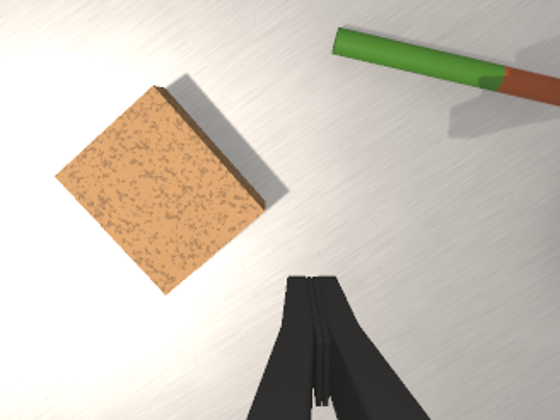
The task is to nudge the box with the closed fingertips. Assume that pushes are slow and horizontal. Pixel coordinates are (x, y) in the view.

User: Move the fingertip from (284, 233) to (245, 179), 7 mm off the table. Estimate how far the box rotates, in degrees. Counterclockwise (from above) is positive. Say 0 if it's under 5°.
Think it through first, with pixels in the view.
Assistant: In the view, it goes mostly up.
The center of mass is at (165, 189).
The push's line passes right of the center of mass.
Pushing up, right of the center of mass, turns it counterclockwise.
Answer: 19
